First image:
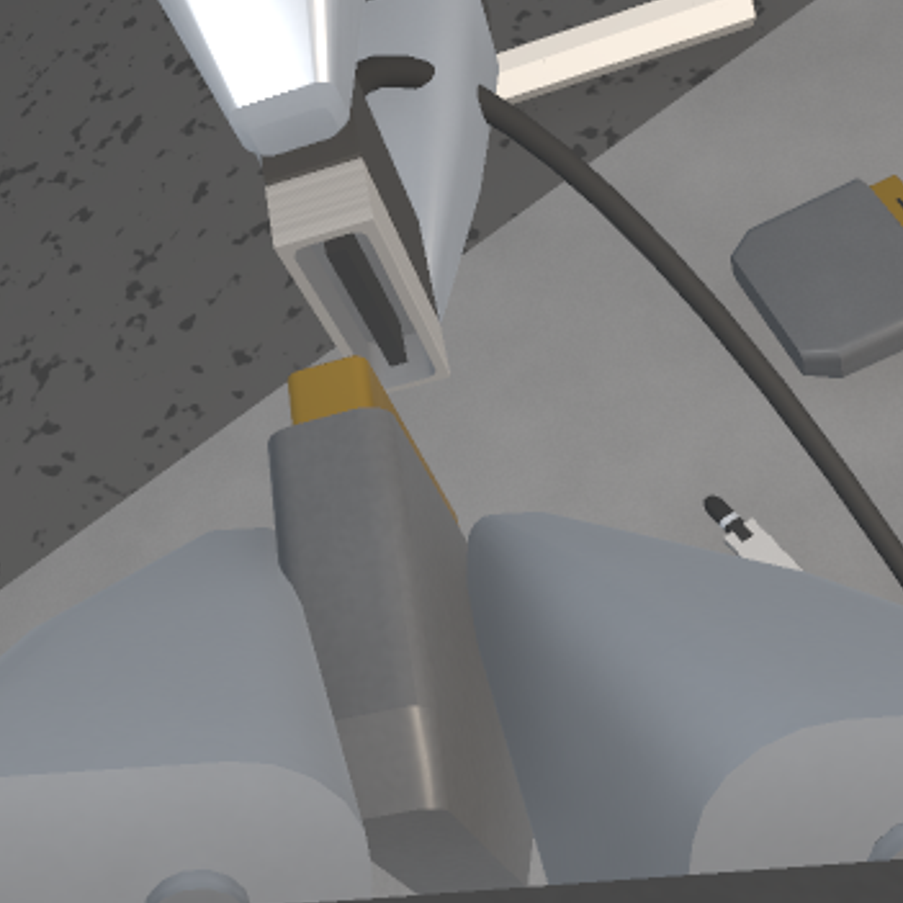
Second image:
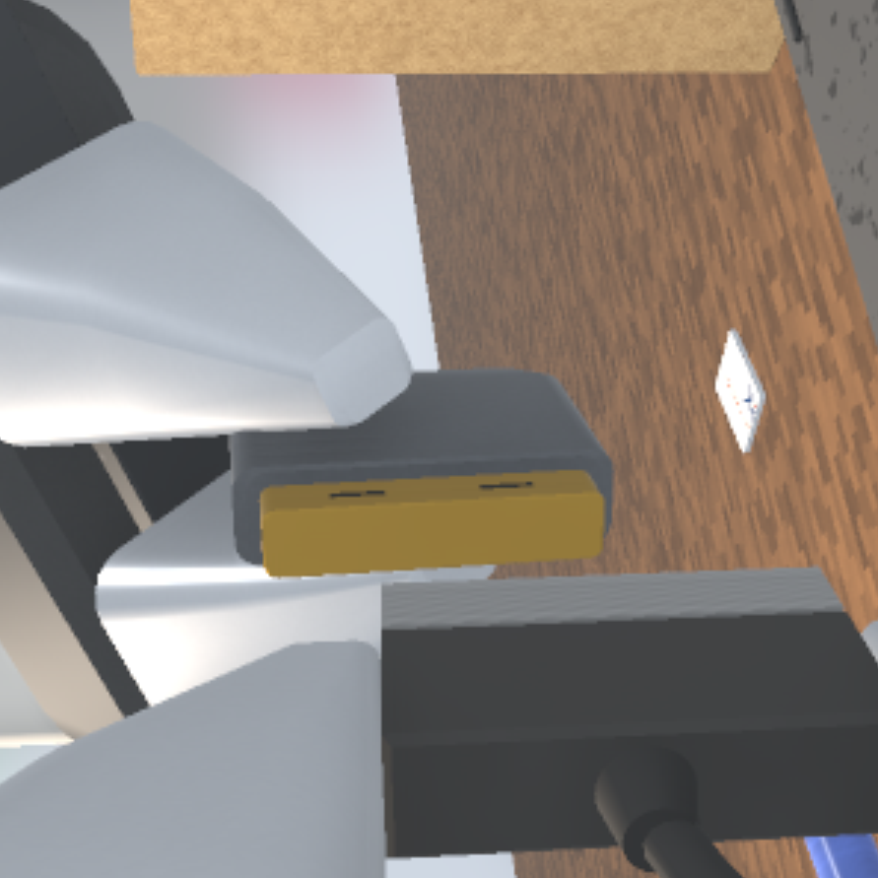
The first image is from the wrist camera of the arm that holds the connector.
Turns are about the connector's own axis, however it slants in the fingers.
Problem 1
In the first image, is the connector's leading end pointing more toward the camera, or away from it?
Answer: Away

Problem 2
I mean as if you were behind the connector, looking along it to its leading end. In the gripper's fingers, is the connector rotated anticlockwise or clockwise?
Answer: Anticlockwise

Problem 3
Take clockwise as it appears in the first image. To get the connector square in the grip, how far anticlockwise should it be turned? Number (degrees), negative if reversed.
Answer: -22
